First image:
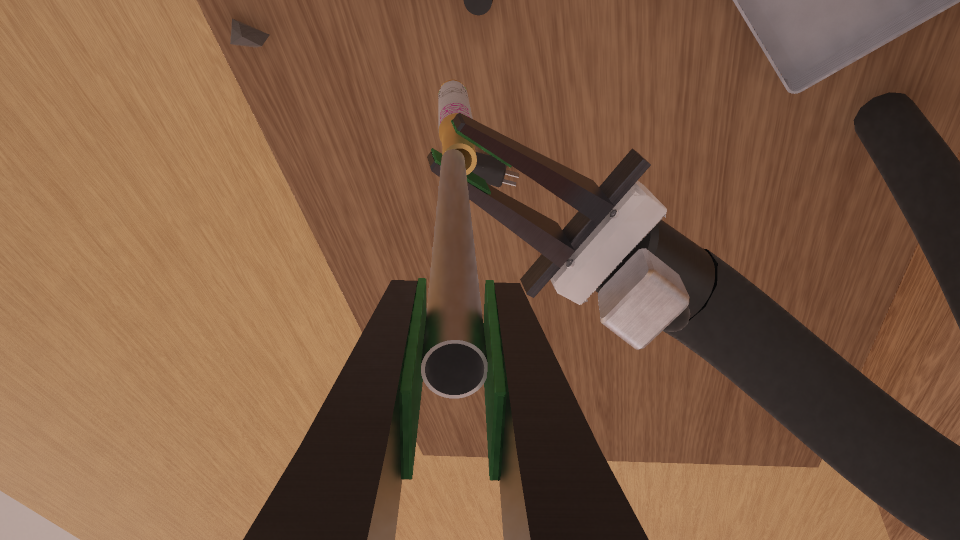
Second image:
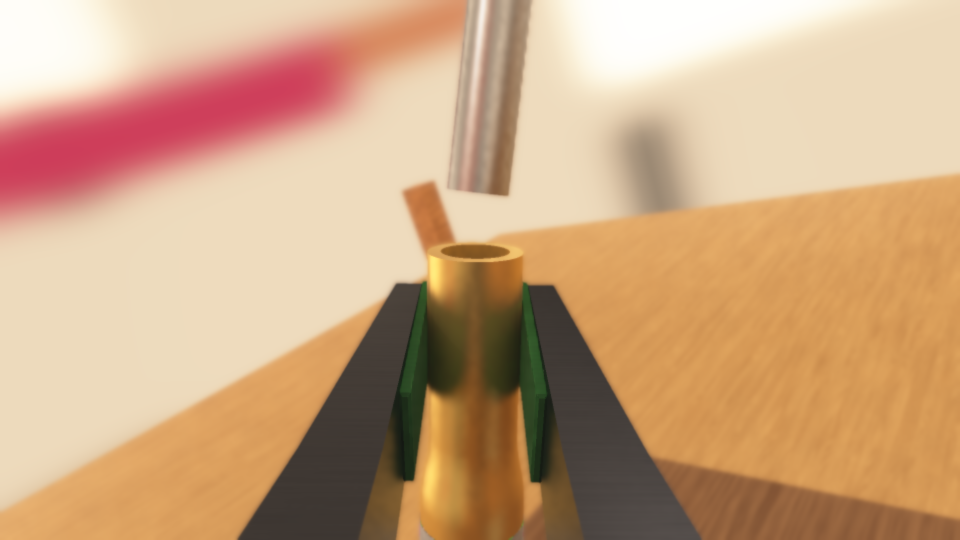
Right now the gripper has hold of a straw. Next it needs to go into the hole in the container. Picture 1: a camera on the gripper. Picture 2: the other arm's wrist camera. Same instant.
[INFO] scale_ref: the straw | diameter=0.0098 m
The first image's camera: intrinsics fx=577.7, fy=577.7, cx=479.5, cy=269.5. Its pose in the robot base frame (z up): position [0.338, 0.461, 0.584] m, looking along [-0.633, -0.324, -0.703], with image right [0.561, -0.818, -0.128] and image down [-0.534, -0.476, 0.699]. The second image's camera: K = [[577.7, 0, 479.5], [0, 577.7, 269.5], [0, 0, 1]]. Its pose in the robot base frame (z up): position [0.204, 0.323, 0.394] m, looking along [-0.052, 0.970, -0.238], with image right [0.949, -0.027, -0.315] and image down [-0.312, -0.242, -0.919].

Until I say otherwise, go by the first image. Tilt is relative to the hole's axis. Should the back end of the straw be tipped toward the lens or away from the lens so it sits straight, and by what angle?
Away from the lens, 8°
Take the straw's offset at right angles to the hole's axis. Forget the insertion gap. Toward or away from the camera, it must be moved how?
Away from the camera
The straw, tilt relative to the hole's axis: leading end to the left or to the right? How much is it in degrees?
1° right
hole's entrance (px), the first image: (459, 160)
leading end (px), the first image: (453, 161)
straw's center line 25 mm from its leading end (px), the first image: (453, 173)
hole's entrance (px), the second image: (475, 251)
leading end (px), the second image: (477, 192)
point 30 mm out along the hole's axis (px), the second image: (478, 41)
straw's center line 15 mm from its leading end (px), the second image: (489, 94)
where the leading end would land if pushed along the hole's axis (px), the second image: (476, 246)
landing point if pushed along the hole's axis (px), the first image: (452, 154)
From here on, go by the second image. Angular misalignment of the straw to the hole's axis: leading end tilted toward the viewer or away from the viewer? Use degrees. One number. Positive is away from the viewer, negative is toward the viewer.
-6
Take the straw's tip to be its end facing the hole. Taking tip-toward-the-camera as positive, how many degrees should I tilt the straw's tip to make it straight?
-6 degrees
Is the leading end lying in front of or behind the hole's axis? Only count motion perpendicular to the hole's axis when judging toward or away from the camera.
behind
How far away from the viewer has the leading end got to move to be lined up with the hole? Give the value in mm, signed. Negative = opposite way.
-3.9
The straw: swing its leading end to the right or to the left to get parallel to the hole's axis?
right
